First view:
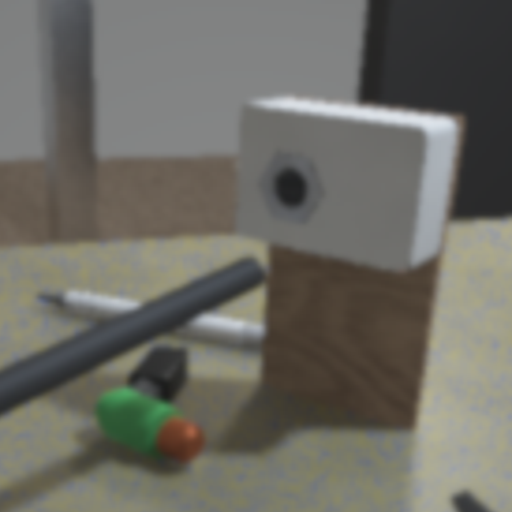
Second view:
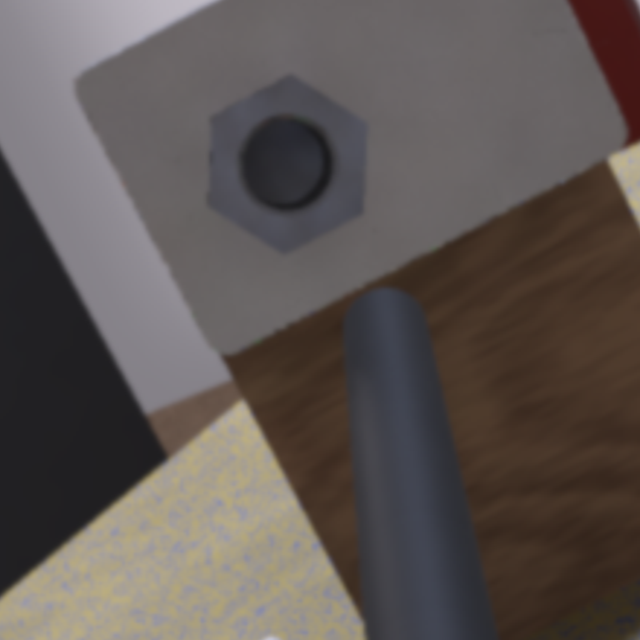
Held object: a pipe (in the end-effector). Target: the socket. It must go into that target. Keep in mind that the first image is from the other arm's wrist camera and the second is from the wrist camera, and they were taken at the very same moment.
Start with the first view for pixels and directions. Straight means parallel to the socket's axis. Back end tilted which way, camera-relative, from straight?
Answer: Away from the camera.

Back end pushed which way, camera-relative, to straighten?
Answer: Toward the camera.

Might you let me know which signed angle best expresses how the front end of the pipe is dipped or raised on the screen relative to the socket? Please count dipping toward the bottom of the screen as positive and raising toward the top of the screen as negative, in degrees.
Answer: -3°

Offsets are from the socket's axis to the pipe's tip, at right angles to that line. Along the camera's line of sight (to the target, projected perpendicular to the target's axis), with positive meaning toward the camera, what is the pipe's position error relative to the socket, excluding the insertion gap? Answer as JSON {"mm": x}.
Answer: {"mm": -10.6}
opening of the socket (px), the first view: (289, 188)
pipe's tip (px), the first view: (252, 272)
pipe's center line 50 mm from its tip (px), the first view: (146, 323)
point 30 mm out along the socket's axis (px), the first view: (242, 202)
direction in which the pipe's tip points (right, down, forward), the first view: [0.66, -0.40, 0.63]
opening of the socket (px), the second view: (288, 165)
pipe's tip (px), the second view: (385, 329)
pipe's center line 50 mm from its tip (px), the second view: (404, 457)
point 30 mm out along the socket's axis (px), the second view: (300, 171)
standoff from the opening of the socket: 22.6 mm
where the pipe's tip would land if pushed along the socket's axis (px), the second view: (368, 312)
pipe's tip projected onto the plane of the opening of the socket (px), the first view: (286, 258)

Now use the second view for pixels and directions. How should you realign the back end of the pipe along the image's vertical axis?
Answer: Tilt it up

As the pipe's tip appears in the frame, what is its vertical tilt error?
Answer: Tip tilted up

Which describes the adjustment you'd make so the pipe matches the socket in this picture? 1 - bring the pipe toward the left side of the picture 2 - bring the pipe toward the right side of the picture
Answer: 1

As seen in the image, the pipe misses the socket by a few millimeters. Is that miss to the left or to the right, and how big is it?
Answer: To the right, 12.3 mm
